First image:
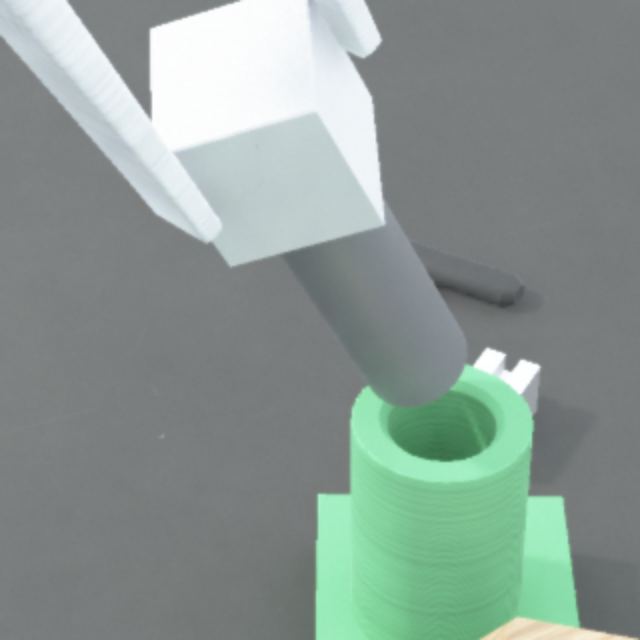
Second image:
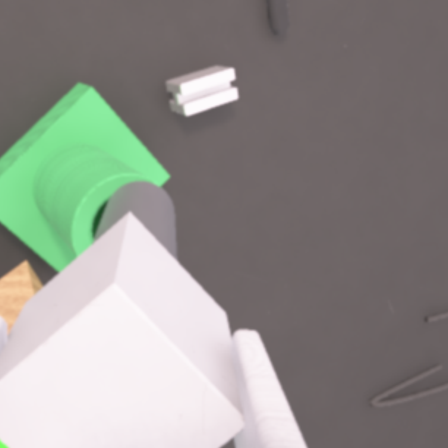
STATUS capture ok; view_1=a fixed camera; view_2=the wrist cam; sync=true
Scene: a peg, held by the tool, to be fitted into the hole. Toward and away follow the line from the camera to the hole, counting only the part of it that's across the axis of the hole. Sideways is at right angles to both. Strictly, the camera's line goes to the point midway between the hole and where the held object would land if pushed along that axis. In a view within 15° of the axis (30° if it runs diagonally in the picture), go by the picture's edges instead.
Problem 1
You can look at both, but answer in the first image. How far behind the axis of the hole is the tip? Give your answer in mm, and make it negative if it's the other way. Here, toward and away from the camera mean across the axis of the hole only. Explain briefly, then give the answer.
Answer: The first image: tip at x=415, y=359, hole at x=441, y=418
The second image: tip at x=140, y=214, hole at x=124, y=226
Let g be the gap along the axis, d the offset away from the first image's camera, and s the offset to the right in the first image
s ≈ -7.2 mm
In the first image it looks 14.5 mm out along the axis: 0.75 g + 0.66 d + 0.01 s = 14.5
In the second image it looks -7.8 mm across the axis (down is positive): -0.99 d + 0.12 s = -7.8
Solving: g = 13.3 mm, d = 7.0 mm
=> 7.0
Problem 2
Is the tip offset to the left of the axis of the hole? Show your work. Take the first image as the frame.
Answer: Tip at x=415, y=359, hole at x=441, y=418
Gap along the axis ≈ 13.2 mm
Pushed straight in, it lands at x=414, y=399
Its miss has a component of 28.2 px to the left
Scale that way ≈ 3.93 px/mm
Offset = 28.2 / 3.93 = 7.2 mm
=> Yes
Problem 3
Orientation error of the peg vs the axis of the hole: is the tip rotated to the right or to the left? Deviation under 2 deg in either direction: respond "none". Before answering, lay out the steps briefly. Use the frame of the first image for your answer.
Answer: Tip at x=415, y=359
50 mm back along its center line: x=348, y=254
If it were straight, that would be at x=420, y=197
The difference has a component of 68.6 px to the left
At about 4.23 px/mm, that's 68.6 / 4.23 = 16.2 mm
Its rear end leans asin(16.2 / 50) = 19° that way, so its tip points to the right
=> Right
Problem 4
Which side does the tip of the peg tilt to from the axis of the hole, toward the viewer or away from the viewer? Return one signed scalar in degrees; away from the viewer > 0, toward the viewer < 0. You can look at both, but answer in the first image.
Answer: 20
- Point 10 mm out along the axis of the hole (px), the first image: x=443, y=388
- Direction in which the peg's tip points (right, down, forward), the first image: [0.37, 0.58, 0.72]
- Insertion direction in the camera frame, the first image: [0.02, 0.84, 0.54]
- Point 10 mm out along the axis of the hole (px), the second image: x=134, y=235
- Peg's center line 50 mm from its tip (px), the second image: x=132, y=262
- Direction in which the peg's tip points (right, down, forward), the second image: [0.01, -0.17, 0.99]
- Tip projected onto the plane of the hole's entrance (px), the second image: x=127, y=204
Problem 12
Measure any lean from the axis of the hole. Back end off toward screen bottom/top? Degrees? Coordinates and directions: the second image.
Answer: Toward screen bottom, 16°
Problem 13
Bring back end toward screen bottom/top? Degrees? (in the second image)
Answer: Toward screen top, 16°
